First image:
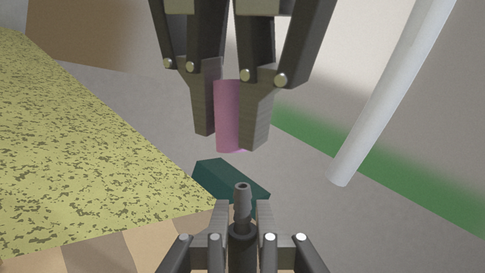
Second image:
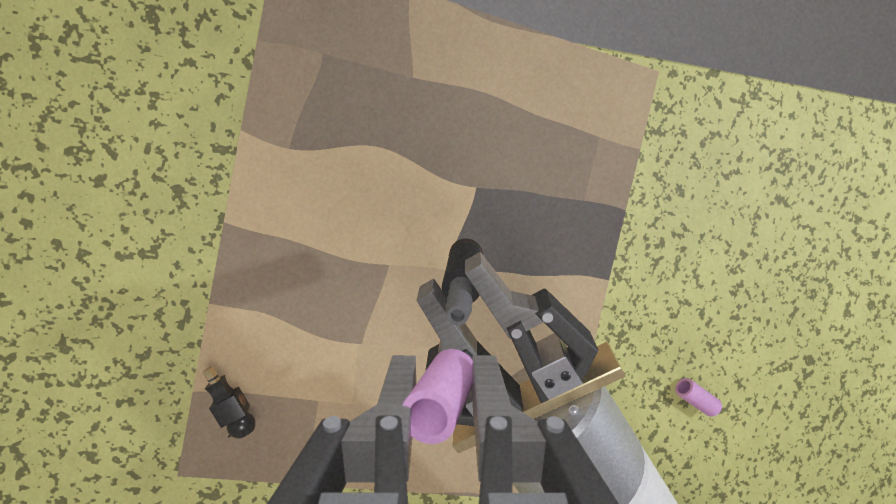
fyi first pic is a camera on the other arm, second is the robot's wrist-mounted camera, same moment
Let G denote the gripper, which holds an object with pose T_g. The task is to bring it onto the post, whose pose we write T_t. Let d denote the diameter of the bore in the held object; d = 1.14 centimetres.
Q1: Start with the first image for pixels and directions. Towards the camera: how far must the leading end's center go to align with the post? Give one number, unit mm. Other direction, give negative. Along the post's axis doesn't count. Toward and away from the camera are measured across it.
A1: -8.2
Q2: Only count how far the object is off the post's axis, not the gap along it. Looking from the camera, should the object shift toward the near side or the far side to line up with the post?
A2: Far side
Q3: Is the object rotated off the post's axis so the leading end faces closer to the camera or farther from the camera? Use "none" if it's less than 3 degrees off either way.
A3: Closer
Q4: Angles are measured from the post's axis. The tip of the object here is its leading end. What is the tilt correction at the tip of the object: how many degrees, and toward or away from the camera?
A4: 12° away from the camera
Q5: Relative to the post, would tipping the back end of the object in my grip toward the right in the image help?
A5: Yes
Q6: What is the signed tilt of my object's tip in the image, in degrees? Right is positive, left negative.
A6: 2°
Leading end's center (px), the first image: (232, 150)
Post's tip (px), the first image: (242, 185)
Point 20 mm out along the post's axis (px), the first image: (242, 152)
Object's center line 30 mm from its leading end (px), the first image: (229, 89)
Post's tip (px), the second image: (457, 315)
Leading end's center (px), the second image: (453, 370)
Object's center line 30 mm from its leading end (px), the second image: (431, 410)
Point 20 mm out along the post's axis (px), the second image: (454, 340)
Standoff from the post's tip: 24.3 mm
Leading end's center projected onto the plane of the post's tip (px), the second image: (457, 337)
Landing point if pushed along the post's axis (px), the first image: (233, 193)
